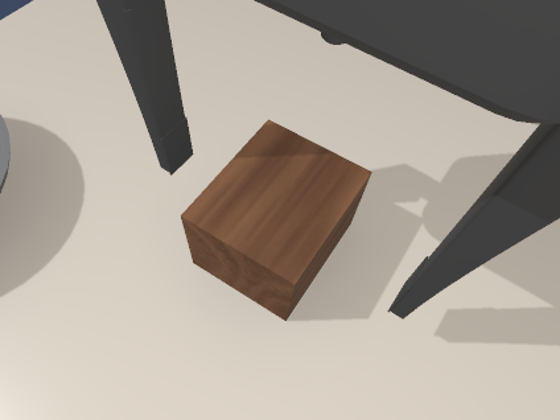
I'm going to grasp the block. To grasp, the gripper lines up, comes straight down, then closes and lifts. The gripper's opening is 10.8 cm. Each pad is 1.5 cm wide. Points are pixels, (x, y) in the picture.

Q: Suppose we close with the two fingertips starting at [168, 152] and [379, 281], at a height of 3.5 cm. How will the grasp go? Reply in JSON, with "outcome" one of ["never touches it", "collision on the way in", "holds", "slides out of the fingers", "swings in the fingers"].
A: {"outcome": "holds"}
